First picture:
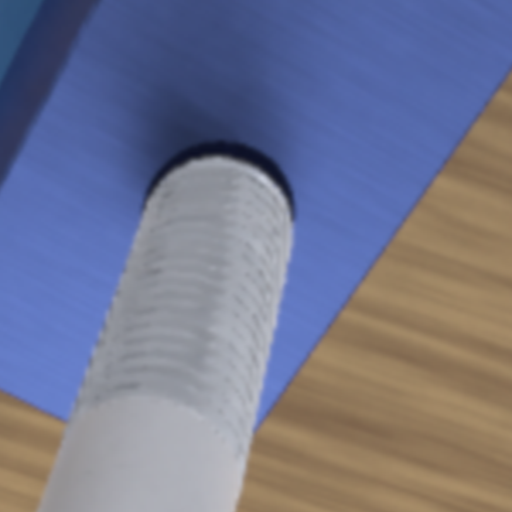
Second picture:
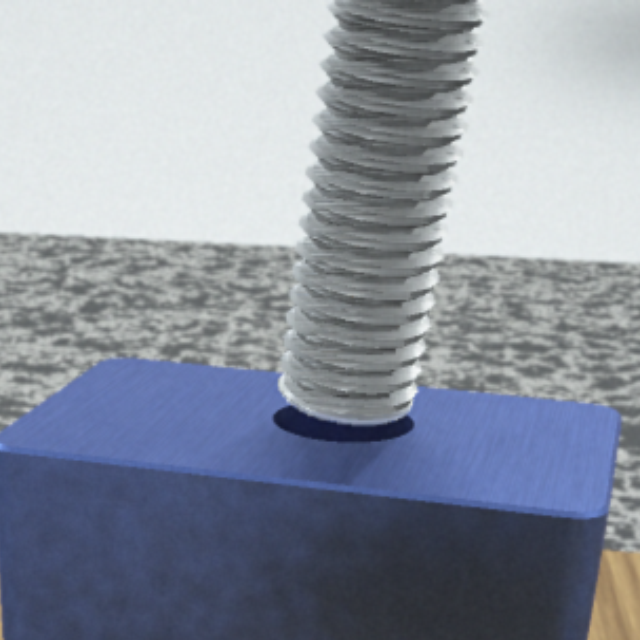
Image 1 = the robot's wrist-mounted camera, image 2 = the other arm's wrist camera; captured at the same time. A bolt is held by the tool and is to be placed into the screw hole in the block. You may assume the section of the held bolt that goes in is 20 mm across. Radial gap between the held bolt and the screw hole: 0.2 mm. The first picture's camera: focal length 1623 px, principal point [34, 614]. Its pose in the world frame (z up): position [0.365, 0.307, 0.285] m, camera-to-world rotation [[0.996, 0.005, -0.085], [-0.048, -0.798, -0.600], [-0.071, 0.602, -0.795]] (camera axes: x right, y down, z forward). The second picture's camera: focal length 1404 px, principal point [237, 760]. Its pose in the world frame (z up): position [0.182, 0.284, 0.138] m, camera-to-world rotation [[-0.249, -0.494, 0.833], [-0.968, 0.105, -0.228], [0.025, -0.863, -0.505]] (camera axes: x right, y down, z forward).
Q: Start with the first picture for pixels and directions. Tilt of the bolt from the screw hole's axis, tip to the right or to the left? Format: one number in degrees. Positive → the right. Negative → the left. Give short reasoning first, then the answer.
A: Tip at [218, 225]
50 mm back along its center line: [159, 433]
If it were straight, that would be at [227, 416]
The difference has a component of 69.0 px to the left
At about 9.26 px/mm, that's 69.0 / 9.26 = 7.5 mm
Its tail end leans asin(7.5 / 50) = 9° that way, so its tip points to the right
Answer: 9

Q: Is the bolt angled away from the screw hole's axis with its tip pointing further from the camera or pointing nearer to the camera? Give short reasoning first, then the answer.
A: If it were straight, the bolt would be seen about 24° from end-on
It's seen about 27° from end-on
Its tail end leans 27 - 24 = 3° further from the camera, so its tip points nearer to the camera
Answer: Nearer
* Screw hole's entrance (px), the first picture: [218, 214]
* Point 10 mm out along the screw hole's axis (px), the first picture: [219, 246]
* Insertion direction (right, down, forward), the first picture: [0.07, -0.60, 0.80]
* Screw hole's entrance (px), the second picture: [343, 420]
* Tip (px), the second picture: [345, 397]
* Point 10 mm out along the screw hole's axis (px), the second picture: [347, 350]
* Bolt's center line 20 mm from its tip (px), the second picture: [368, 256]
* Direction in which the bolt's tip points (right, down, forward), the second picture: [-0.11, 0.79, 0.61]
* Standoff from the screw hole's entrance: 3.3 mm
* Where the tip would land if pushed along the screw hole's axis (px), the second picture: [343, 420]
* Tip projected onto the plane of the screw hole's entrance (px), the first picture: [218, 215]

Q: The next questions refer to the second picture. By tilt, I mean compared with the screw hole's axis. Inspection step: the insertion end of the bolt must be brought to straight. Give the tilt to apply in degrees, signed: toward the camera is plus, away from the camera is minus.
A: 7°

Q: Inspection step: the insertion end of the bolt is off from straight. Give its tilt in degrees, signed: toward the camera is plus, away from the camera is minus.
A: -7°
